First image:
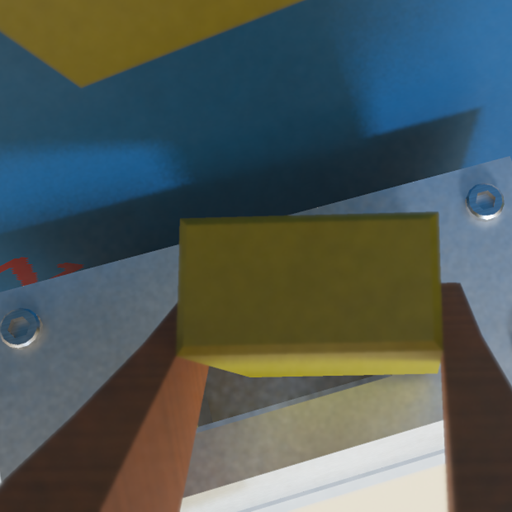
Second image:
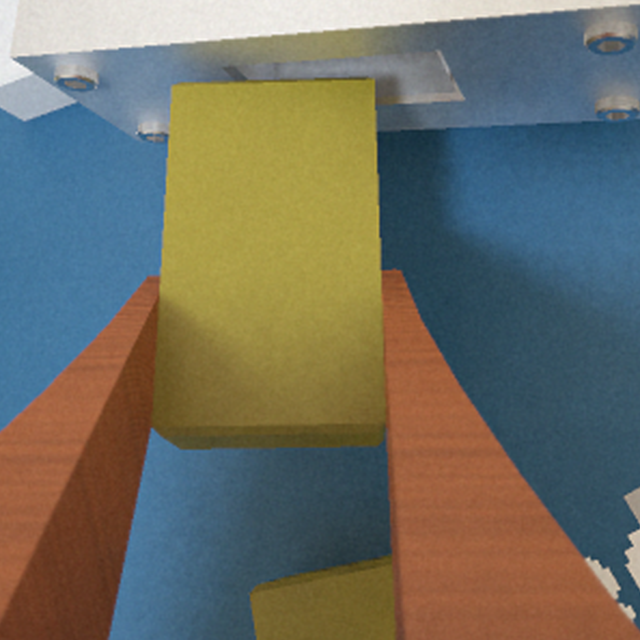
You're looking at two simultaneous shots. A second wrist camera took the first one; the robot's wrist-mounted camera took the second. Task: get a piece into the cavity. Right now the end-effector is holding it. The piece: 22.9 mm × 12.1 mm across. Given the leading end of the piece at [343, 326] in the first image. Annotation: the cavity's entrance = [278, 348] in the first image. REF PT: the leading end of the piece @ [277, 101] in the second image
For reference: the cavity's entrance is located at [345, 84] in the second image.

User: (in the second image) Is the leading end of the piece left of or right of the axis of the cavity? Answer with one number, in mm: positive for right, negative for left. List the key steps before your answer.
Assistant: Leading end at [277, 101], cavity at [345, 84]
Gap along the axis ≈ 1.6 mm
Pushed straight in, it lands at [278, 88]
Its miss has a component of 66.5 px left
Scale that way ≈ 8.5 px/mm
Offset = 66.5 / 8.5 = 7.8 mm
So: -7.8
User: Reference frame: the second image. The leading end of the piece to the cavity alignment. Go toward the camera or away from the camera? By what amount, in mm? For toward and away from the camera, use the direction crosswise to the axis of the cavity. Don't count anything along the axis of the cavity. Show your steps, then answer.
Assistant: Leading end at [277, 101], cavity at [345, 84]
Gap along the axis ≈ 1.6 mm
Pushed straight in, it lands at [278, 88]
Its miss has a component of 9.7 px away from the camera
Scale that way ≈ 3.17 px/mm
Offset = 9.7 / 3.17 = 3.1 mm
So: Toward, 3.1 mm
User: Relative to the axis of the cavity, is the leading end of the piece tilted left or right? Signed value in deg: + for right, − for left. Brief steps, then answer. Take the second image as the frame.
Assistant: Leading end at [277, 101]
30 mm back along its center line: [275, 352]
If it were straight, that would be at [256, 357]
The difference has a component of 18.9 px right
At about 9.24 px/mm, that's 18.9 / 9.24 = 2.0 mm
Its back end leans asin(2.0 / 30) = 4° that way, so its leading end points left
So: -4
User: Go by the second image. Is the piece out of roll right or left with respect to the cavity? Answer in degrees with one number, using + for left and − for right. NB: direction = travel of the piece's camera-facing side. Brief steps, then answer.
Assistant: Across its leading end, its midline runs from [188, 104] to [367, 98]
Matched to the cavity, that would run from [196, 114] to [364, 87]
So it's rolled about 16° right
So: -16
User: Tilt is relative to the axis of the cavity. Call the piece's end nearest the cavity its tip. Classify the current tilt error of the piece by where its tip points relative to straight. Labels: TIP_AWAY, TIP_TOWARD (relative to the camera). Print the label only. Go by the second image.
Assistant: TIP_AWAY
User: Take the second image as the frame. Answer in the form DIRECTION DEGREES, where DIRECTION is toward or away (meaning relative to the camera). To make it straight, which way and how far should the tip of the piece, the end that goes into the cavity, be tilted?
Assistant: toward 7
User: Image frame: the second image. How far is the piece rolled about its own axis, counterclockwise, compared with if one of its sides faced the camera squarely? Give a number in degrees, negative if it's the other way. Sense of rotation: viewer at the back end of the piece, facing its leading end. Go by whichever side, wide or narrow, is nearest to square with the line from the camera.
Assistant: 6
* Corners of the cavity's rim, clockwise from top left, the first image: [173, 325], [356, 274], [384, 371], [197, 426]
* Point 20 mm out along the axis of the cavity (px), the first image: [267, 311]
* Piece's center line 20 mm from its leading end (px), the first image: [328, 307]
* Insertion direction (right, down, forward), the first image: [-0.03, 0.34, 0.94]
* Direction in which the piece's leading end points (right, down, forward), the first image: [0.04, 0.22, 0.97]
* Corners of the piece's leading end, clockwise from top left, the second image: [180, 82], [367, 76], [367, 118], [196, 123]
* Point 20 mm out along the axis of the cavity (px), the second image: [335, 253]
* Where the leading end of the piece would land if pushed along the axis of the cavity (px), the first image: [343, 329]
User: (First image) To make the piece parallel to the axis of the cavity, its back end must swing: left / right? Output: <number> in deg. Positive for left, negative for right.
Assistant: -4
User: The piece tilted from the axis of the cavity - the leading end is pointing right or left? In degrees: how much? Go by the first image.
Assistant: Right, 4°
